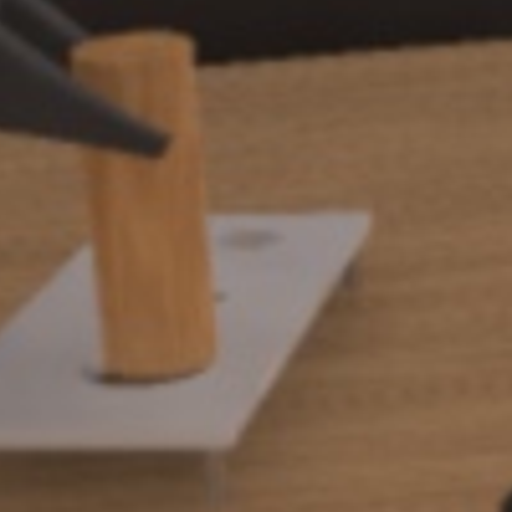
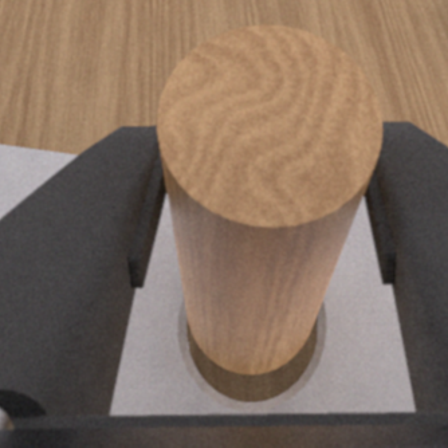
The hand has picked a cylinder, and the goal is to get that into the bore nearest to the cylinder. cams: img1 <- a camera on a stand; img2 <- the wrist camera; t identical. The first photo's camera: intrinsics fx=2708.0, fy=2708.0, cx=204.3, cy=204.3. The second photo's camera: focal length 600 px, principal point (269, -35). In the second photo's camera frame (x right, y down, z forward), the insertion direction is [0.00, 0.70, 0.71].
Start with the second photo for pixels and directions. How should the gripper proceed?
Swing the cylinder's tail end 3 deg left, pivoting on its tip. Shift the cylinder 4 mm toward the bottom of the picture. Then guide it straight in.
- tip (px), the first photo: (161, 356)
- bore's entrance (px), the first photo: (145, 365)
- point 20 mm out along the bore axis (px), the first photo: (138, 282)
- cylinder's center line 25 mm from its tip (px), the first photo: (150, 252)
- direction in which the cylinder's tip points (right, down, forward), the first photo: [0.09, 0.95, 0.29]
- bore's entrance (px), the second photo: (252, 319)
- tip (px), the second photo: (251, 297)
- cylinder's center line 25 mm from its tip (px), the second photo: (255, 254)
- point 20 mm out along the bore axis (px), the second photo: (250, 289)
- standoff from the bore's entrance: 2 mm
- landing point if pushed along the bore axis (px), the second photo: (251, 300)
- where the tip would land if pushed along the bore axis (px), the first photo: (161, 364)
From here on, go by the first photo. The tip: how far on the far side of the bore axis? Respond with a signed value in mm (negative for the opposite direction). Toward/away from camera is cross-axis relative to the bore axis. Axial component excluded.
0
